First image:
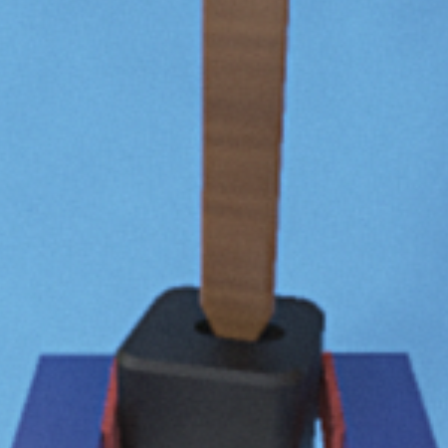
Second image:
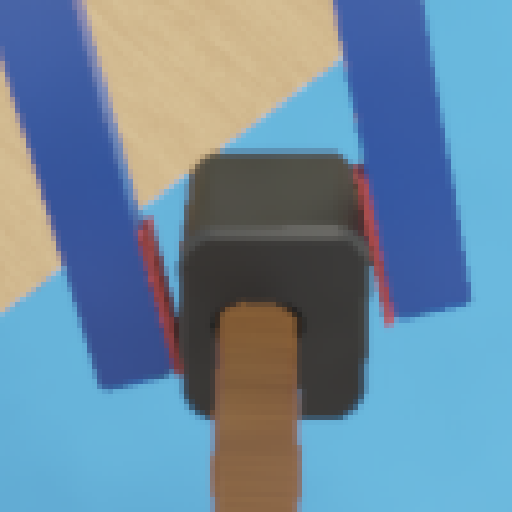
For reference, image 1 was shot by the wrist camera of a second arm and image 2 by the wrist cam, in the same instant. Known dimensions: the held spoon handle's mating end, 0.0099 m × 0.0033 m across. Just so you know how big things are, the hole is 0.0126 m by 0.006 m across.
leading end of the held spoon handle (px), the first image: [236, 334]
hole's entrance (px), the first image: [239, 329]
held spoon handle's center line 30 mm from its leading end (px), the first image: [242, 99]
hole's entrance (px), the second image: [257, 326]
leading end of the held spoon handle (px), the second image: [257, 311]
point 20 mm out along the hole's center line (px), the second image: [257, 385]
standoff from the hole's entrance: 0.2 mm
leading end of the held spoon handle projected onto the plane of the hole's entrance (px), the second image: [257, 310]
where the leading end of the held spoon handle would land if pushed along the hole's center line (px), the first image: [236, 336]
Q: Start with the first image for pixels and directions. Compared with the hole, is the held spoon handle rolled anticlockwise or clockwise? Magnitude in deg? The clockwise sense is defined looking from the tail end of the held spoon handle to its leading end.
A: clockwise, 3°
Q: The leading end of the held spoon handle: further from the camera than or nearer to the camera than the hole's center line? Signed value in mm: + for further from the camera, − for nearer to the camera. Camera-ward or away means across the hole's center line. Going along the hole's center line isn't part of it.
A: -2.1
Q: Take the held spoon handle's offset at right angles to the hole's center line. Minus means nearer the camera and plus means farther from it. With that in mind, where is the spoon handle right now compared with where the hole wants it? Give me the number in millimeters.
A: -2.1 mm
